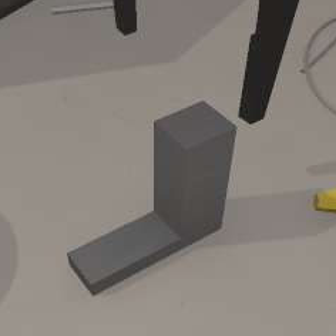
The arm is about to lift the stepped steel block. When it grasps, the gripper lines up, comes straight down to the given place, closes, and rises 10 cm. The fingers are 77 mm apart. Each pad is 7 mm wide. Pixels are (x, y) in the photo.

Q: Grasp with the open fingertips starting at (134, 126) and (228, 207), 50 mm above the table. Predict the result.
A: It's held firmly, and lifts cleanly.
